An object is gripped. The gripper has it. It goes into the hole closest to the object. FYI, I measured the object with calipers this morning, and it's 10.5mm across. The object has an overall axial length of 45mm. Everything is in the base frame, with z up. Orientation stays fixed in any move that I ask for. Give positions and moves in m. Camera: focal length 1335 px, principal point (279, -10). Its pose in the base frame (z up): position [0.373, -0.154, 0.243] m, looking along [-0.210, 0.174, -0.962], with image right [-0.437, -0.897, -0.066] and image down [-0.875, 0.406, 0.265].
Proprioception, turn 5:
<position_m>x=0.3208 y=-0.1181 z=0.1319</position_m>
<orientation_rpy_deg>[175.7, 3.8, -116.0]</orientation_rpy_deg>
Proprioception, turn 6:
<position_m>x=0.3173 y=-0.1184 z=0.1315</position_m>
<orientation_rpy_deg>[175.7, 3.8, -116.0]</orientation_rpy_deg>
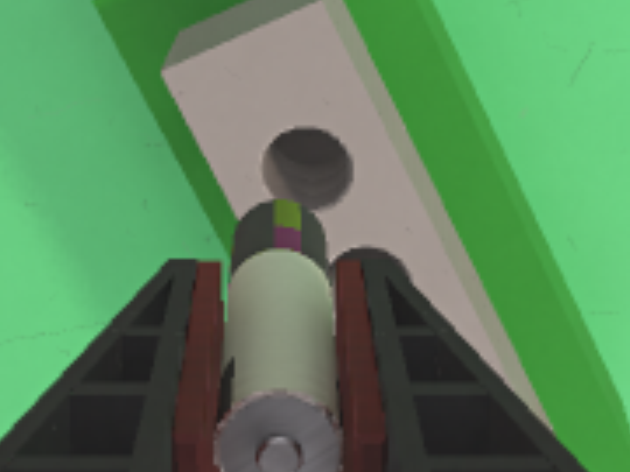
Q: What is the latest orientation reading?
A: [175.7, 3.8, -116.0]
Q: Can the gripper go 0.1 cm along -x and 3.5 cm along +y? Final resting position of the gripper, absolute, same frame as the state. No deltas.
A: x=0.3163 y=-0.0834 z=0.1315
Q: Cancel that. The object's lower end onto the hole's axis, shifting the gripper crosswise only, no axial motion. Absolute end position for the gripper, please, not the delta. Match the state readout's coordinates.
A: x=0.3122 y=-0.1176 z=0.1315
